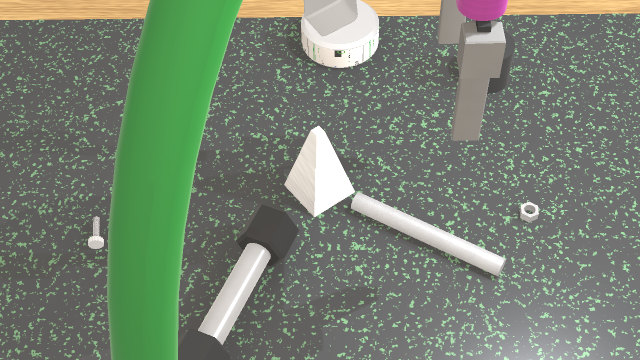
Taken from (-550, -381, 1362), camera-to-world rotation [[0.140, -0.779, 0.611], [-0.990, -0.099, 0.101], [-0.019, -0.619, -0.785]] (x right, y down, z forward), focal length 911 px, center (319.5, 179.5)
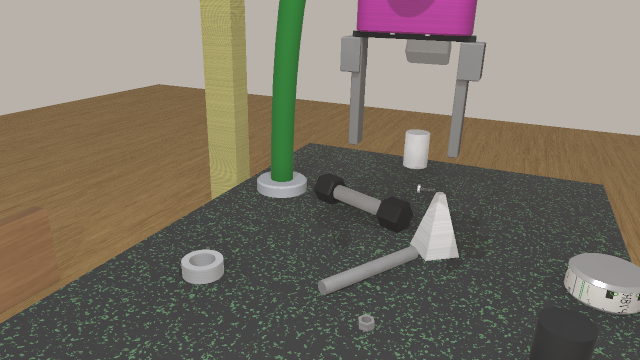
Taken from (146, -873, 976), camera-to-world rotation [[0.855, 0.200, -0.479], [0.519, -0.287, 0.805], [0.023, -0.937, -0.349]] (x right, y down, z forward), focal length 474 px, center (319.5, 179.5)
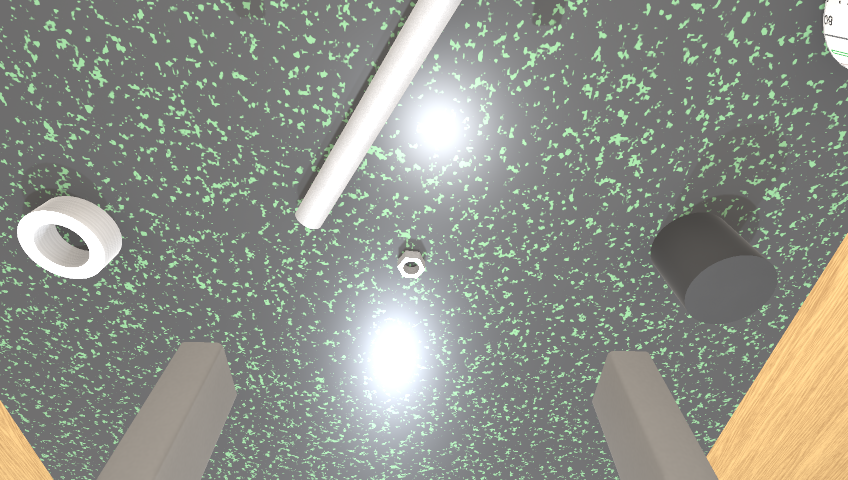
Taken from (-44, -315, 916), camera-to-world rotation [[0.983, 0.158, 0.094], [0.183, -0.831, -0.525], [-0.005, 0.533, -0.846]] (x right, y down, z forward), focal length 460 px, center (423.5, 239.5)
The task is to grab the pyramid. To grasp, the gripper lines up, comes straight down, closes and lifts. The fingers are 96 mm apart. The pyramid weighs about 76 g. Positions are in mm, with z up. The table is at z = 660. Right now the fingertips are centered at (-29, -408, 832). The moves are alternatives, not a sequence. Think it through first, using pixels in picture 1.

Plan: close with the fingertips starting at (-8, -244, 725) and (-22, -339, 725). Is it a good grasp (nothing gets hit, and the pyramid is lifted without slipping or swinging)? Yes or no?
Open fingertips: (269, 135) and (369, 156)
Their height above the table: 65 mm
Way in: clear.
The fingers overlap it by 20 mm from their tips.
Width at the pads: 24 mm
Once gripped, the pads press on it about 20° from head-on.
Weight: about 76 g
Center of mass: (318, 172), 0 mm horizontally from the middle of where it's gripped
The pads can hold that.
Answer: Yes

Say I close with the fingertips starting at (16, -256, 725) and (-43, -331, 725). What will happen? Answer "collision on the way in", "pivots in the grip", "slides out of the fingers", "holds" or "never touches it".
Open fingertips: (286, 117) and (358, 173)
Their height above the table: 65 mm
Way in: clear.
The fingers overlap it by 20 mm from their tips.
Width at the pads: 18 mm
Once gripped, the pads press on it about 15° from head-on.
Weight: about 76 g
Center of mass: (318, 172), 1 mm horizontally from the middle of where it's gripped
The pads can hold that.
Answer: holds

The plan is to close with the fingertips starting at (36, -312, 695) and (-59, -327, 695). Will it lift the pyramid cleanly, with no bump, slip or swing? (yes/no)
Open fingertips: (347, 128) and (351, 207)
Their height above the table: 35 mm
Way in: clear.
The fingers overlap it by 13 mm from their tips.
They only catch its edge, so the first finger pushes it aside.
Answer: no

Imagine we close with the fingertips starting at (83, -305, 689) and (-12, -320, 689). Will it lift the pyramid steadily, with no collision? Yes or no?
Open fingertips: (345, 96) and (349, 170)
Their height above the table: 29 mm
Way in: a finger hits the pyramid at (339, 160).
Answer: No
